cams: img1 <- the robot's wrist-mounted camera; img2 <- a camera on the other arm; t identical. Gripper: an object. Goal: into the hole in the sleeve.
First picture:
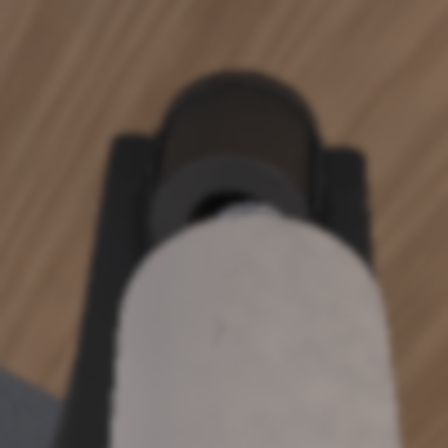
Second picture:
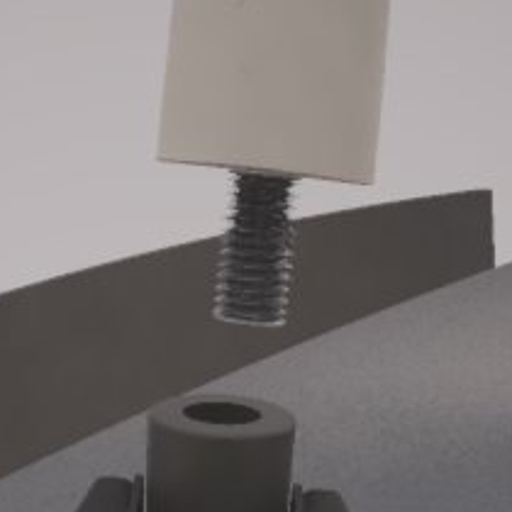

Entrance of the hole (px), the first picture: [229, 226]
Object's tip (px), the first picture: [250, 238]
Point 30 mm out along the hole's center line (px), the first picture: [214, 354]
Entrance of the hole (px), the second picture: [222, 412]
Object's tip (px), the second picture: [248, 320]
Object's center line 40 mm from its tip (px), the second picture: [279, 28]
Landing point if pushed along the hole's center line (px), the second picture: [243, 404]
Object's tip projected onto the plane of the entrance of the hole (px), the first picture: [255, 194]

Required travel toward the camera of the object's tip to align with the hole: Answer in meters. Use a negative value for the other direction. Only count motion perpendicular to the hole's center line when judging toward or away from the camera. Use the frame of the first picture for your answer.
-0.005

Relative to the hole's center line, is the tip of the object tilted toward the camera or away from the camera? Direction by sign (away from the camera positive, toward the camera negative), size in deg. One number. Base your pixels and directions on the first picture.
0

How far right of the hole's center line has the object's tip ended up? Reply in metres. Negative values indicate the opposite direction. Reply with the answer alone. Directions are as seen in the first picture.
0.003

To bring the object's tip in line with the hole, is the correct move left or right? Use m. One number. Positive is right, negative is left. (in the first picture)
-0.003

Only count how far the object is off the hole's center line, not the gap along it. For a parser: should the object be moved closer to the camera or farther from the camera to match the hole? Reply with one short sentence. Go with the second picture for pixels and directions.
It should be moved closer to the camera.
